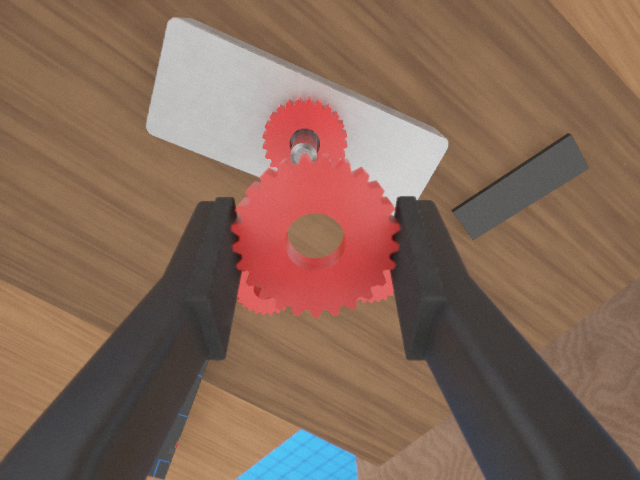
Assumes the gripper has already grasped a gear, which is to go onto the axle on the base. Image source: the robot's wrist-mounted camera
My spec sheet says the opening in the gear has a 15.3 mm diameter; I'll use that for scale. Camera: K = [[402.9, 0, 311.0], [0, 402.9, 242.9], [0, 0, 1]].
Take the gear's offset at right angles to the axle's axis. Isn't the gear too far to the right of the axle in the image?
Yes
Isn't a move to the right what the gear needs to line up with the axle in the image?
No
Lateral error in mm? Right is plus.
6 mm
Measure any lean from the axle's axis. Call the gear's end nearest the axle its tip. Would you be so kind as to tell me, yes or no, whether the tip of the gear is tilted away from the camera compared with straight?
Yes
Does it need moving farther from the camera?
Yes.
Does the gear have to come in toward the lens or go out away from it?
out
